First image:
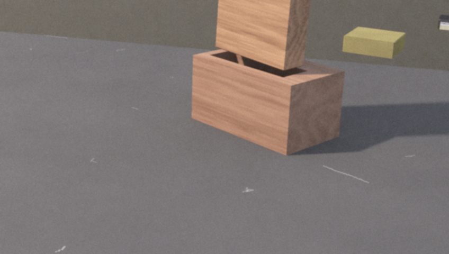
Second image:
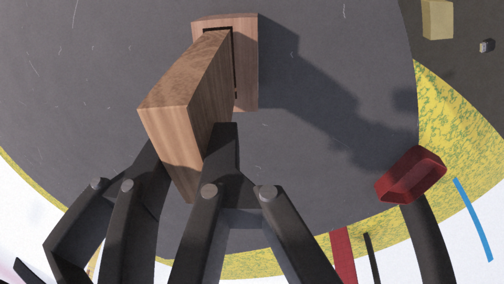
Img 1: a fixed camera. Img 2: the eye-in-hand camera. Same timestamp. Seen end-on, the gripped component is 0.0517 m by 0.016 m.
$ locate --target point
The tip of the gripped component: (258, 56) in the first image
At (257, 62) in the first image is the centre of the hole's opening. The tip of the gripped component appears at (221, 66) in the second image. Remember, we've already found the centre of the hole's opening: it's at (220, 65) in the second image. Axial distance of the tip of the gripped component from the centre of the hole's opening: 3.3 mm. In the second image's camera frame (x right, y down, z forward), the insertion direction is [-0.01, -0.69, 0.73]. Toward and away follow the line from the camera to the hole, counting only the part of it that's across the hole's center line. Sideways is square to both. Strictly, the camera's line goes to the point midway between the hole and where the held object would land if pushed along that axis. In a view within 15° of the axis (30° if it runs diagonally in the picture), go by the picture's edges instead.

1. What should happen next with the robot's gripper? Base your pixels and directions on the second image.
It's lined up and straight, so slide it straight in.
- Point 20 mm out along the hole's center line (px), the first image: (259, 27)
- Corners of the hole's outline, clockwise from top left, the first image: (209, 54), (234, 49), (308, 70), (283, 77)
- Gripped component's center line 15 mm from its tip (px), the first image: (260, 29)
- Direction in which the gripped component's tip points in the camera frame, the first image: [-0.07, 0.93, 0.37]
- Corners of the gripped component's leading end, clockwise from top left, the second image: (206, 31), (229, 30), (234, 96), (215, 97)
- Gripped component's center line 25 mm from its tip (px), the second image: (214, 82)
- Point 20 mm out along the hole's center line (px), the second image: (215, 76)
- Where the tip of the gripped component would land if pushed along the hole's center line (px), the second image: (222, 64)
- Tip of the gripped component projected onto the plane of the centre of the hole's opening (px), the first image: (257, 62)
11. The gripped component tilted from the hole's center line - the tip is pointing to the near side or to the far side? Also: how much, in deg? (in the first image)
1° to the far side
